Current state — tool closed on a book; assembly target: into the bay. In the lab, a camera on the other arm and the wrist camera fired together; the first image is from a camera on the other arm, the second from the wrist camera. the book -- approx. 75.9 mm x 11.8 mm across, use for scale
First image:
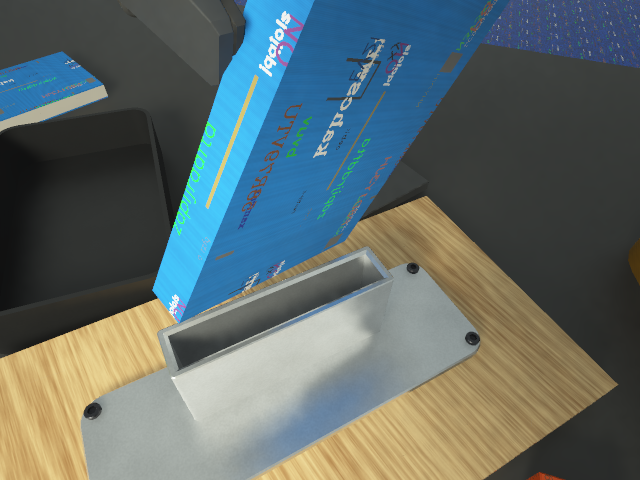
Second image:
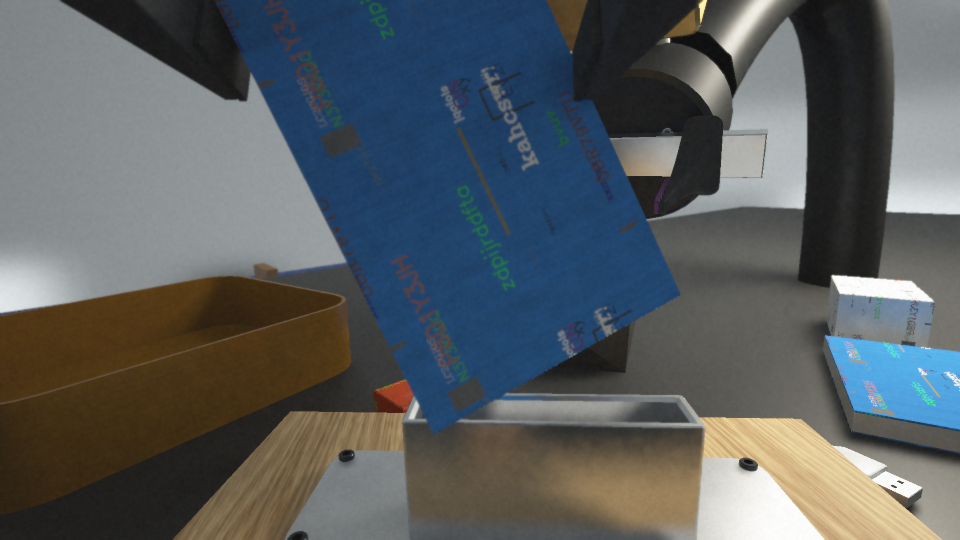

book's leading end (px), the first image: [267, 261]
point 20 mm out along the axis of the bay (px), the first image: [279, 268]
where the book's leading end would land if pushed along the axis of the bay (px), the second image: [555, 418]
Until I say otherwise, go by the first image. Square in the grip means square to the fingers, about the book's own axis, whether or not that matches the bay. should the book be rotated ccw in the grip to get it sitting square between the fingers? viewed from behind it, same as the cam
no
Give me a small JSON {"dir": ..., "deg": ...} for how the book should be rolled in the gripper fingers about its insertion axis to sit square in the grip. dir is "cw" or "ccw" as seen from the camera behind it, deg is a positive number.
{"dir": "cw", "deg": 13}
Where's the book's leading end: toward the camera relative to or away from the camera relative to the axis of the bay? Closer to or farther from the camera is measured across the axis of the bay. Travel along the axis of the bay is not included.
away
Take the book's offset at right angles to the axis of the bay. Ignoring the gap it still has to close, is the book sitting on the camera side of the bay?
No
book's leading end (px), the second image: [556, 357]
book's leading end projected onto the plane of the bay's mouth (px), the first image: [270, 292]
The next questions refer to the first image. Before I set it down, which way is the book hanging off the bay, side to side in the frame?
Left
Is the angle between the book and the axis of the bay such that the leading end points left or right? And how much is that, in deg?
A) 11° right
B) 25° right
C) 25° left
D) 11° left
C
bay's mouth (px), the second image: [547, 407]
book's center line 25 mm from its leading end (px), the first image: [298, 204]
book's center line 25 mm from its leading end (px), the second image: [516, 274]
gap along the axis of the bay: 18.0 mm
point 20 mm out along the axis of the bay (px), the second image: [548, 342]
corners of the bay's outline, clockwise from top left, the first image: [166, 334], [365, 252], [384, 276], [177, 367]
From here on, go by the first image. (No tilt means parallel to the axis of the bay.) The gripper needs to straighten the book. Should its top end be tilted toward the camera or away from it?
toward
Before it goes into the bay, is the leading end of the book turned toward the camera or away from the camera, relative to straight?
toward
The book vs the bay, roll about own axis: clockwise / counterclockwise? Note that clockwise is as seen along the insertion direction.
counterclockwise
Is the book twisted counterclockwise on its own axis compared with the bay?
yes
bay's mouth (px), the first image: [282, 303]
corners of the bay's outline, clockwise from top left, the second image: [421, 395], [676, 398], [692, 421], [413, 416]
